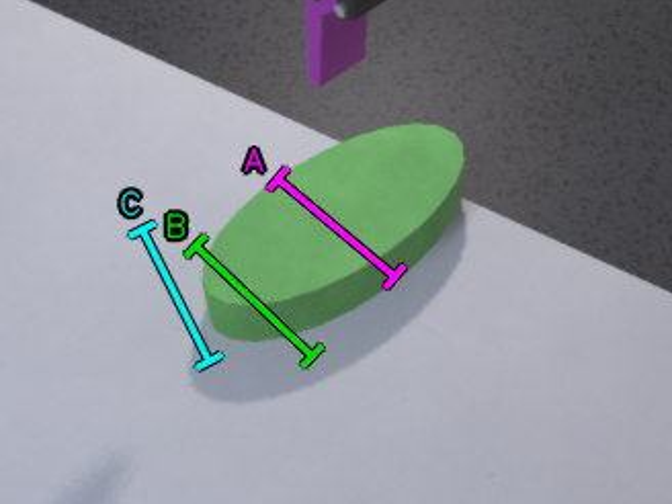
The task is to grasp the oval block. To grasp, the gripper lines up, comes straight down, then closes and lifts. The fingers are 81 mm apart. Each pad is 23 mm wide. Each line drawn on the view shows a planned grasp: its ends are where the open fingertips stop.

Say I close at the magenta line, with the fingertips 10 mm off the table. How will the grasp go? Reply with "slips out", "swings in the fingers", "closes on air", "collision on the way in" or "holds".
holds
